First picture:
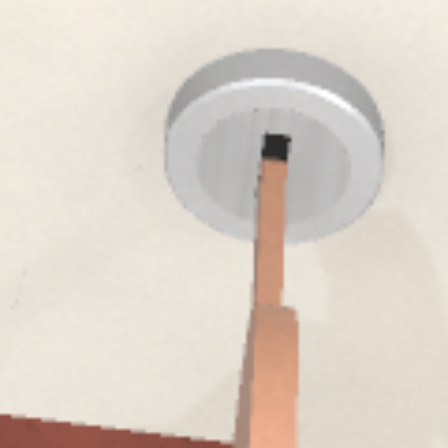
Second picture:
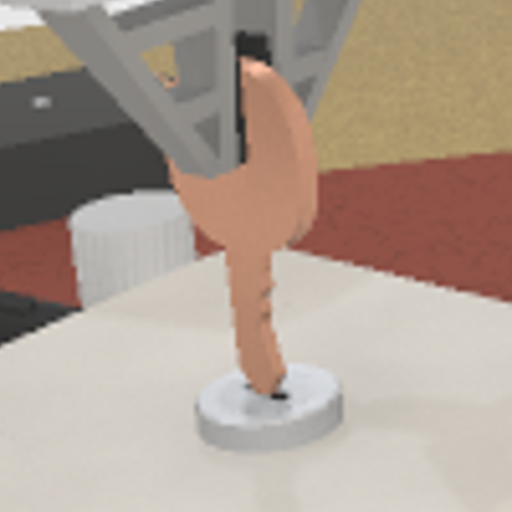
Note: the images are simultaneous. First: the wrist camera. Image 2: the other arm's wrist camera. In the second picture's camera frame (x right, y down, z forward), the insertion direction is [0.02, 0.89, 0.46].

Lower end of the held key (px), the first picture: (271, 168)
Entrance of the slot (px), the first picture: (272, 167)
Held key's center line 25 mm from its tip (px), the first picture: (260, 420)
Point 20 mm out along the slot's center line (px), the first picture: (264, 361)
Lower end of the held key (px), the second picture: (266, 391)
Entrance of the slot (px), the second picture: (267, 391)
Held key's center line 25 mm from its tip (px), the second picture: (244, 207)
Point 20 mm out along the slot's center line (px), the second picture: (249, 246)
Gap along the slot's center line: 0.2 mm
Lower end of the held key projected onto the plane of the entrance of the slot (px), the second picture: (266, 392)
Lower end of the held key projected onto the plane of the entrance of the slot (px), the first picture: (271, 167)
